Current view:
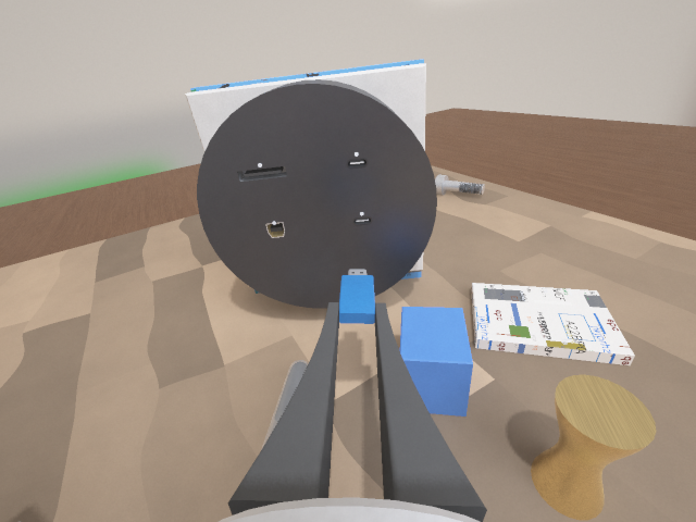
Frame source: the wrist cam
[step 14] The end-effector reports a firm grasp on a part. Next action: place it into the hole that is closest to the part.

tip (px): [357, 271]
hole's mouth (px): [362, 221]
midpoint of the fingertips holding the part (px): [357, 309]
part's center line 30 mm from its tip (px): [357, 313]
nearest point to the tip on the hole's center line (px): [367, 257]
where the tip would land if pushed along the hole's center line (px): [354, 233]
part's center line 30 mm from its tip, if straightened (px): [360, 315]
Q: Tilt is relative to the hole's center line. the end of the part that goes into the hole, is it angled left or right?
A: right
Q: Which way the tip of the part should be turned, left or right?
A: It should be turned to the left.
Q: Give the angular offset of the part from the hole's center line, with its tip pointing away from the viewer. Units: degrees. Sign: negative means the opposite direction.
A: +3
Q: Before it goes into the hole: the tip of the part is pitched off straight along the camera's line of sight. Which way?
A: Away from the lens
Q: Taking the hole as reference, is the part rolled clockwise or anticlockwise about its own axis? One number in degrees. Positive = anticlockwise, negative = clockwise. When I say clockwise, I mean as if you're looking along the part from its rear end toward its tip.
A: -6
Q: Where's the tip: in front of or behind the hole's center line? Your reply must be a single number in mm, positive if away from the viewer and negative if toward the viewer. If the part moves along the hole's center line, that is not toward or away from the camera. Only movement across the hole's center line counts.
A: +7
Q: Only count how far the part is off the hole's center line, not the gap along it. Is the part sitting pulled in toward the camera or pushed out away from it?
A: Pushed out away from the camera, 7 mm.
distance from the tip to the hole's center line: 8 mm
